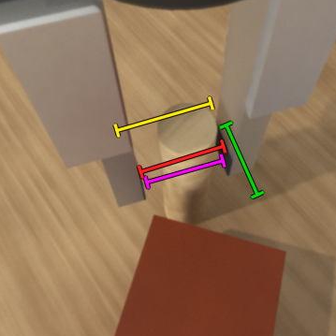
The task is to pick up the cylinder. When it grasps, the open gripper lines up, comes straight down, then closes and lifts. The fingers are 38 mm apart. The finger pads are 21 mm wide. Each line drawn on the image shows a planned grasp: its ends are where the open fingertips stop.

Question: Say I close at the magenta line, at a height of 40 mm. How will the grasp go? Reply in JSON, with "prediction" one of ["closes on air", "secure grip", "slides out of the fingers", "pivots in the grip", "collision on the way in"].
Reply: {"prediction": "secure grip"}
